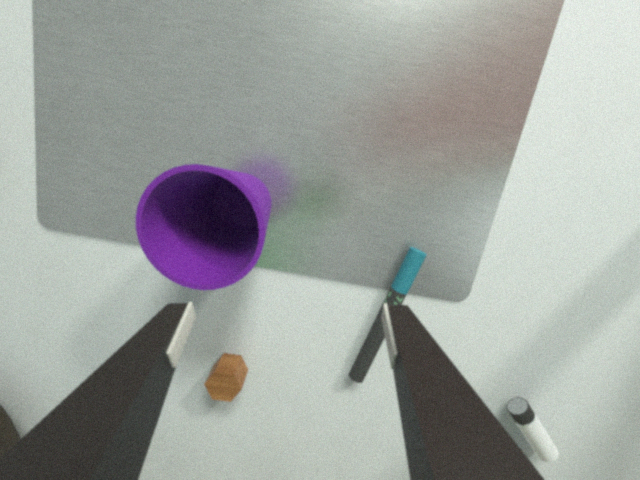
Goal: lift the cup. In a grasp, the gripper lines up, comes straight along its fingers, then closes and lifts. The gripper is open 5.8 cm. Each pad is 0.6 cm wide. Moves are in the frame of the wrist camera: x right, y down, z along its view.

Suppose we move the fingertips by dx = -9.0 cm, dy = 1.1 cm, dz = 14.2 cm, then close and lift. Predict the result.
The fingers miss it, and close on air.

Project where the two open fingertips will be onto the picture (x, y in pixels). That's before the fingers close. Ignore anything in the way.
(141, 284) and (221, 285)

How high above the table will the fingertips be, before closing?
7.0 cm

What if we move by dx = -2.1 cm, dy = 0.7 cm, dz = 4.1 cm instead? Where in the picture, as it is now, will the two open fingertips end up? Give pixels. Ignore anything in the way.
(179, 307) and (315, 308)

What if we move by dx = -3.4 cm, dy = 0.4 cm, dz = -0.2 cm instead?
(80, 325) and (272, 326)
